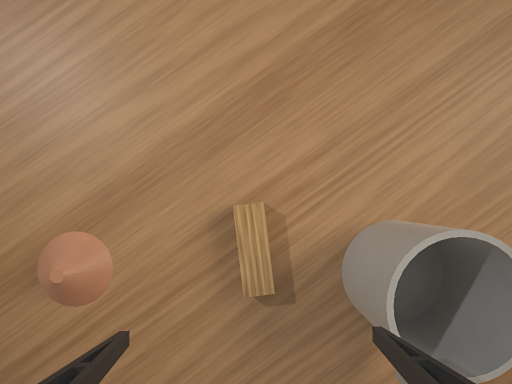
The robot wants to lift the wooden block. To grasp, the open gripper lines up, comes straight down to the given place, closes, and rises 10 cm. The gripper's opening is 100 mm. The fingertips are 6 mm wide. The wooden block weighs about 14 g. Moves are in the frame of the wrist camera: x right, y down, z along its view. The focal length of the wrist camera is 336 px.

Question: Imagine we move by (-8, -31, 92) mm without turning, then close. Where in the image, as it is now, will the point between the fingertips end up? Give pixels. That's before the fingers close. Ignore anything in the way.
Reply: (242, 233)

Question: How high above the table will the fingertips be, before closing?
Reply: 13 mm

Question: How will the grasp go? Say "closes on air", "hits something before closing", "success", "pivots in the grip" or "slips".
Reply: success

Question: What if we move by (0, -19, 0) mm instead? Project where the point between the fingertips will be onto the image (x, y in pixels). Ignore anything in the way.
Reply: (251, 289)

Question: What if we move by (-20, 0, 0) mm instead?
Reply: (204, 336)
